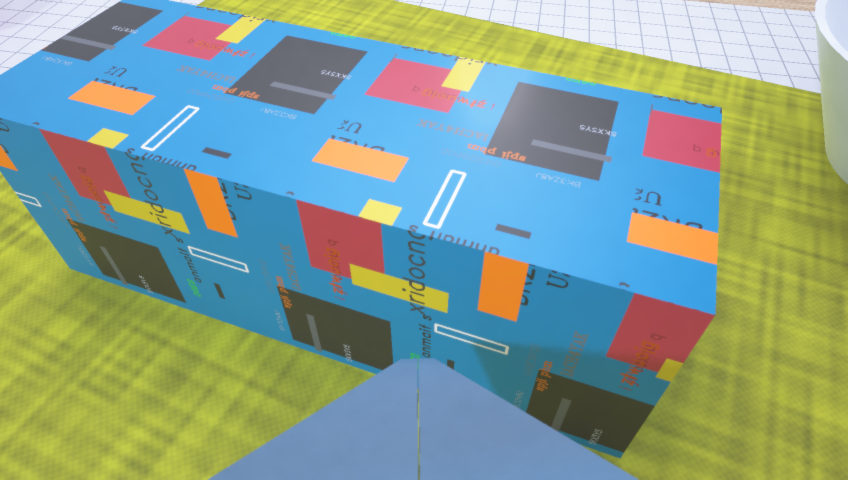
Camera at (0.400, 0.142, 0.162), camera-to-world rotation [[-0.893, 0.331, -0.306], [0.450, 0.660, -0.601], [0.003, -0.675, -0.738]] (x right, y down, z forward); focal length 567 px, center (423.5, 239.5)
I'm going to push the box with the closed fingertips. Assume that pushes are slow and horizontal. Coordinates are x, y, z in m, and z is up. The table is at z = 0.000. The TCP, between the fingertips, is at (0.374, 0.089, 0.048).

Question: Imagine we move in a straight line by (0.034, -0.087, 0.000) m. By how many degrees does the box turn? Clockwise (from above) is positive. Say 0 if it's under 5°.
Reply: 8

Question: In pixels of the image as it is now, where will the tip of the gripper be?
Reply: (183, 197)
